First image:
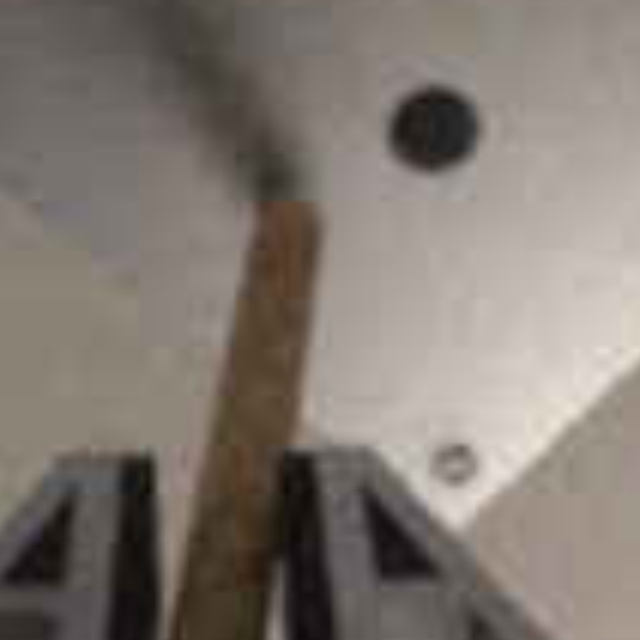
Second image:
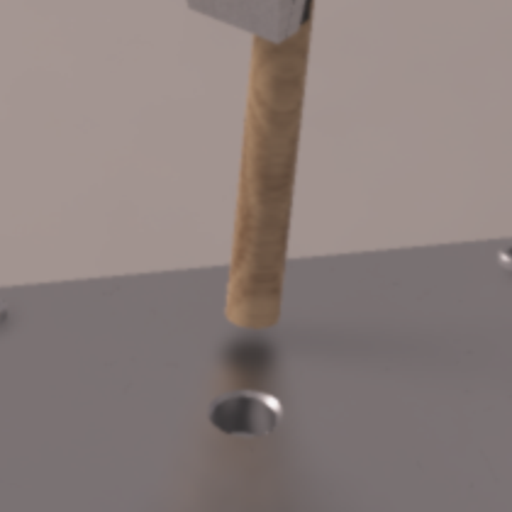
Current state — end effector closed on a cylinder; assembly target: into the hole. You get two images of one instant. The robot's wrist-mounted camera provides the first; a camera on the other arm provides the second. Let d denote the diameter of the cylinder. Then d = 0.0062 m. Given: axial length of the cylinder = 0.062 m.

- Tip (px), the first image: (288, 228)
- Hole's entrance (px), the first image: (433, 131)
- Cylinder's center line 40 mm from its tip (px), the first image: (236, 526)
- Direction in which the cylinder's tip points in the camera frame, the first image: [0.07, -0.43, 0.90]
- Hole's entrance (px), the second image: (245, 413)
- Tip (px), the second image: (252, 315)
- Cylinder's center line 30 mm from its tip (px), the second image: (278, 70)
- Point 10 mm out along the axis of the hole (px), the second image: (251, 339)
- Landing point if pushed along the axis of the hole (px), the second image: (250, 335)
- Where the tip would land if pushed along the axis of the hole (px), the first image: (287, 213)
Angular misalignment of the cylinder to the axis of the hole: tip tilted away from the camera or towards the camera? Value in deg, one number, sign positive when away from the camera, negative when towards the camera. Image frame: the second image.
-8
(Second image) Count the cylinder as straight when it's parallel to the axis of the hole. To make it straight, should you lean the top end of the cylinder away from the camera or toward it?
toward
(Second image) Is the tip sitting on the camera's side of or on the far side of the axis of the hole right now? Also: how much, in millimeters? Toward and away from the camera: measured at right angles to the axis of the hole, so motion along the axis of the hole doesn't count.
Far side, 14.2 mm
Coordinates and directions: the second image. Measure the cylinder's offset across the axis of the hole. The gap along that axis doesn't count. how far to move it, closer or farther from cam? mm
closer, 14.2 mm
